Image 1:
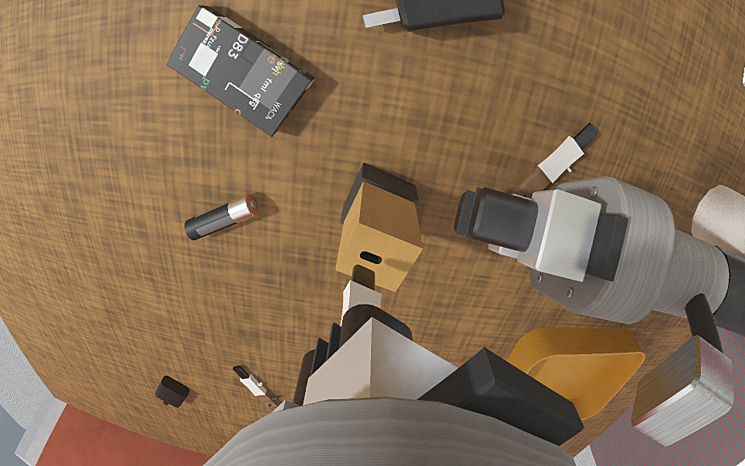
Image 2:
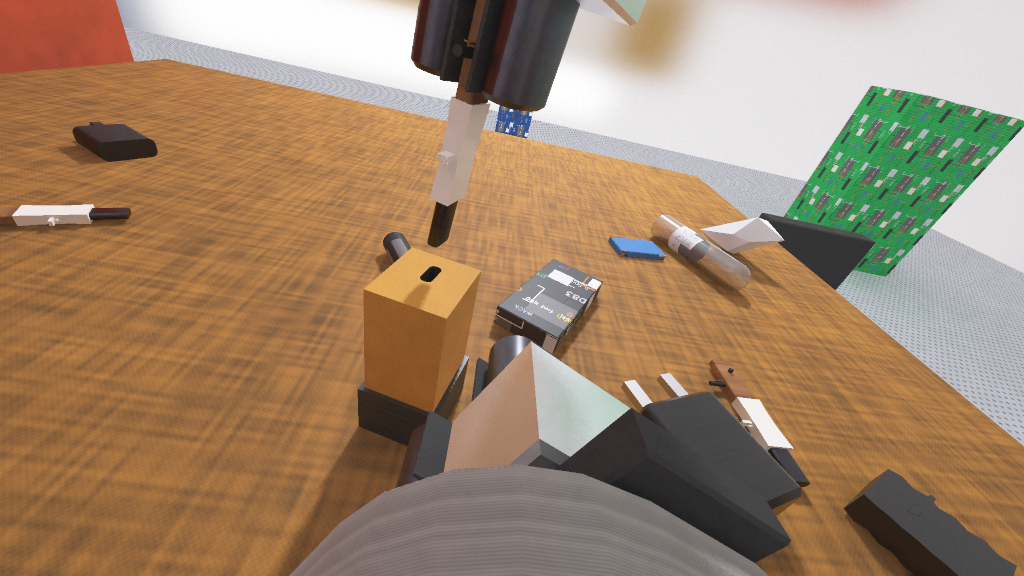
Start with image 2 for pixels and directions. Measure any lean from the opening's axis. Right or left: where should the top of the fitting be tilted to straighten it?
left
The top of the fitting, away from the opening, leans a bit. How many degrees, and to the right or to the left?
6° to the right
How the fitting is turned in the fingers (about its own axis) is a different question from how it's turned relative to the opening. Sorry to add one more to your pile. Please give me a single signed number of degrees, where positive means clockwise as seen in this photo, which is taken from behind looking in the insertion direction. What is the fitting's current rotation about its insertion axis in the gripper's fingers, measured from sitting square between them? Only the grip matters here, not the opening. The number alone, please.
-10
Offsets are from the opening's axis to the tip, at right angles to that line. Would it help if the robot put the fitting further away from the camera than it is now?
No
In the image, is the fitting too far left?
No
